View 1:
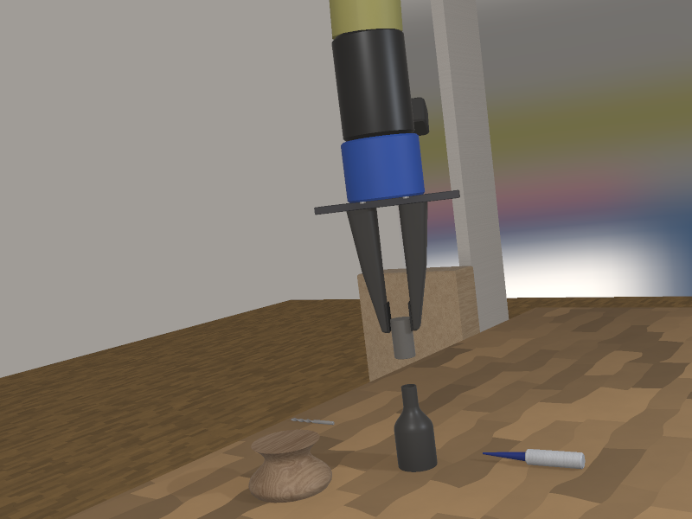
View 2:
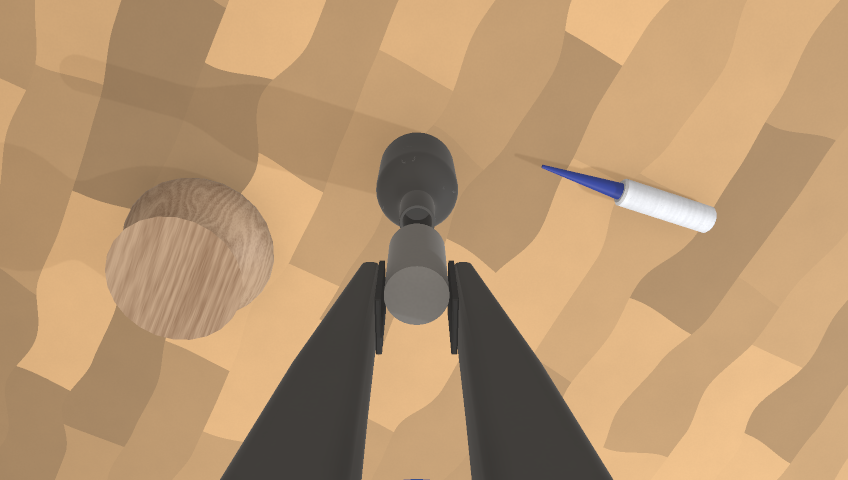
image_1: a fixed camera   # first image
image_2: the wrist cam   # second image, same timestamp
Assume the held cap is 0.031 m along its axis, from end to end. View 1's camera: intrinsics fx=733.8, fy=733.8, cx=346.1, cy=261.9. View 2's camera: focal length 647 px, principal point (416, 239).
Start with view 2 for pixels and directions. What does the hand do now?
It's lined up and straight, so push it straight on.
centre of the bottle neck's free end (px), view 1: (408, 385)
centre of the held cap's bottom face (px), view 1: (405, 356)
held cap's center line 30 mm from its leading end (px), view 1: (400, 320)
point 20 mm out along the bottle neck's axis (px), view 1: (405, 361)
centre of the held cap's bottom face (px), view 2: (416, 249)
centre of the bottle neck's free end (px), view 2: (417, 222)
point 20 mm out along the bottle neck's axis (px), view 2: (417, 244)
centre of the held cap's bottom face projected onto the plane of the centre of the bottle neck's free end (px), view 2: (416, 221)
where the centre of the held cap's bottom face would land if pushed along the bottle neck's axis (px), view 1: (408, 385)

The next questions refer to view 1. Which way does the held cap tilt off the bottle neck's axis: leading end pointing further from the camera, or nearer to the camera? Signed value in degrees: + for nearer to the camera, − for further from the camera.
0
